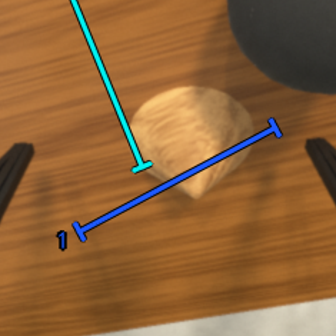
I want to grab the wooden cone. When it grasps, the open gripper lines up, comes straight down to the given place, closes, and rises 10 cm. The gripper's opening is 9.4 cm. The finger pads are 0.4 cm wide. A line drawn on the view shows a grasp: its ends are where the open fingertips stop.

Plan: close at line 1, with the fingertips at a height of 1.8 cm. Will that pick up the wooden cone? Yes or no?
No
